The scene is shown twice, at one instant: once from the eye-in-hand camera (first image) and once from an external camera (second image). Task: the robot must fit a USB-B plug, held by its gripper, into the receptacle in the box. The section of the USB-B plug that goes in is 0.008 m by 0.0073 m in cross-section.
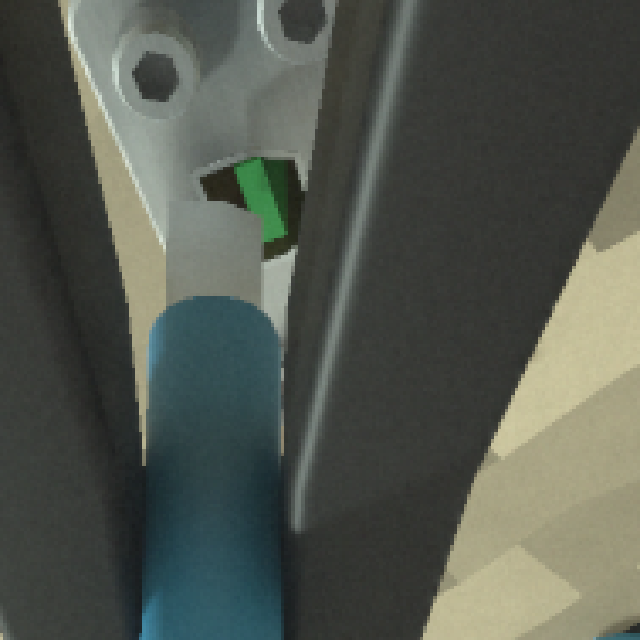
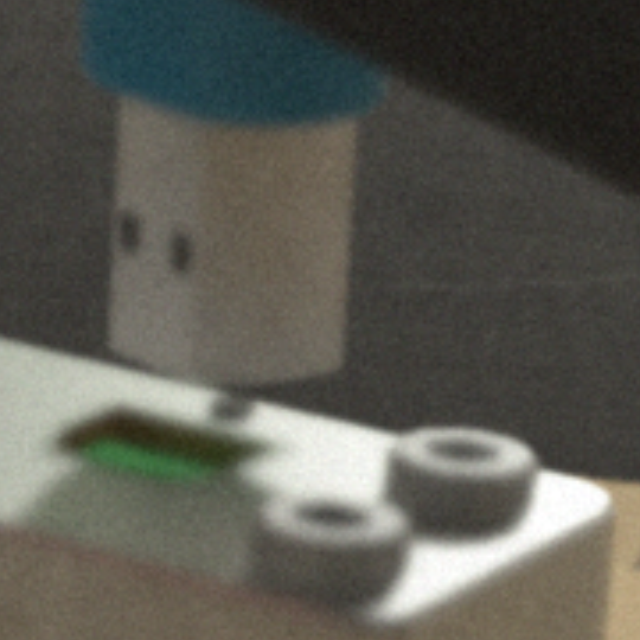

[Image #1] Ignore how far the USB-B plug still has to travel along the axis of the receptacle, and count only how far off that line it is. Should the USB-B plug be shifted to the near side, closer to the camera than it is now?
Yes
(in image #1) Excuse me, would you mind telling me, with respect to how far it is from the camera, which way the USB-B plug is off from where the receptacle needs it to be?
Too far from the camera
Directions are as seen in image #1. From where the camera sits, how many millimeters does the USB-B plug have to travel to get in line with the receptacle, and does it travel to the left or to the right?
3.6 mm, to the right
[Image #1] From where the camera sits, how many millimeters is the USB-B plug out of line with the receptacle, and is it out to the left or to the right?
3.6 mm, to the left
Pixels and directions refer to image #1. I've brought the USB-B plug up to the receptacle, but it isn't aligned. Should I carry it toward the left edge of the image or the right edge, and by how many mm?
The right edge, 3.6 mm
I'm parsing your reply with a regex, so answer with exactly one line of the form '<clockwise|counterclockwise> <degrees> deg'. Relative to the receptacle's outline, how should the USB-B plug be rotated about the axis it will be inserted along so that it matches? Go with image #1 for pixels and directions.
counterclockwise 20.2 deg
